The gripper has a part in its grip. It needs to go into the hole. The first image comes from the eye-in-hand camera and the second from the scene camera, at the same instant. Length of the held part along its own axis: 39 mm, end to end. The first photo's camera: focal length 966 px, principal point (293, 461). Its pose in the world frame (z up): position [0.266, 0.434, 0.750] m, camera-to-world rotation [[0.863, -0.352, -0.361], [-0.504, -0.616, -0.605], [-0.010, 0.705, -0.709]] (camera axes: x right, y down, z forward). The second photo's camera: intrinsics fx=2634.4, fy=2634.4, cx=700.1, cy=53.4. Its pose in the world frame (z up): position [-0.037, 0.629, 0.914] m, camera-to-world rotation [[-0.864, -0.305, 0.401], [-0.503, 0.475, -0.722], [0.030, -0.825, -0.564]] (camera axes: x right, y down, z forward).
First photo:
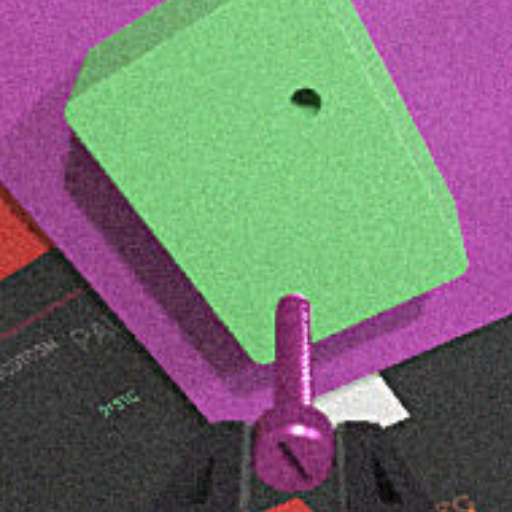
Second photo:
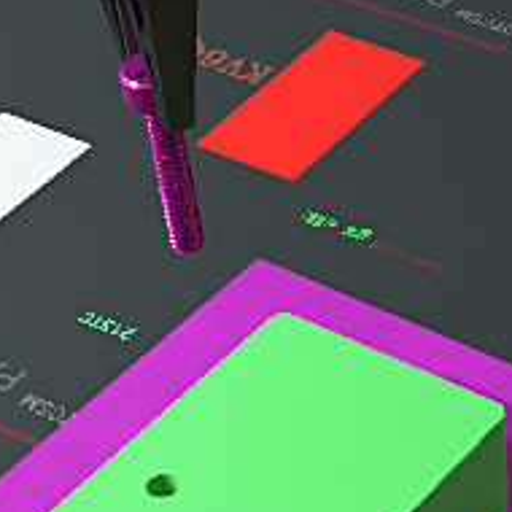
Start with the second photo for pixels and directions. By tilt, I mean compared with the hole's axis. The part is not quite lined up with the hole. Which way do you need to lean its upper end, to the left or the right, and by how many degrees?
To the right, 4°
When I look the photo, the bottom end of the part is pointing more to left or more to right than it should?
right
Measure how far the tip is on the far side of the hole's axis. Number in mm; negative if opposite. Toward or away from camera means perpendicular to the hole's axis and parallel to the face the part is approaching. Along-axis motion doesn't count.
0.7
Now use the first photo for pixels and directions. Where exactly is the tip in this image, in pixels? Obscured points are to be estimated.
(293, 308)
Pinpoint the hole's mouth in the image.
(305, 103)
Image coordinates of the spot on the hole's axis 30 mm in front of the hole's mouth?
(305, 178)
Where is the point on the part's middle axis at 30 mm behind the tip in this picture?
(293, 421)
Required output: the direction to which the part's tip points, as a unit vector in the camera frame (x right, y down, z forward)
[0.00, -0.65, 0.76]
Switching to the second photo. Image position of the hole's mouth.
(162, 485)
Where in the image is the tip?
(188, 243)
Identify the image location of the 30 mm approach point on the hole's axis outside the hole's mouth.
(148, 364)
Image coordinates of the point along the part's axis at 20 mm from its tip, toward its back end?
(170, 154)
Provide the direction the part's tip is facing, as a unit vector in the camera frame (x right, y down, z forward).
[0.04, 0.81, 0.59]
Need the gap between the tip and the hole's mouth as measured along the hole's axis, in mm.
55.9 mm
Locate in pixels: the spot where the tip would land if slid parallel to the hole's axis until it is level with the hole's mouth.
(212, 476)
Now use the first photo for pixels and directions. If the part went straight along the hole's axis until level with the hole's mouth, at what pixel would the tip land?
(296, 146)
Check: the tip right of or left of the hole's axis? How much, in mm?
left, 1.8 mm
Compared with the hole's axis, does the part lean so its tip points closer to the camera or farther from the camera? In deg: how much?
farther, 4 degrees
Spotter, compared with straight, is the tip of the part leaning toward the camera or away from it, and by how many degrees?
Away from the camera, 4°
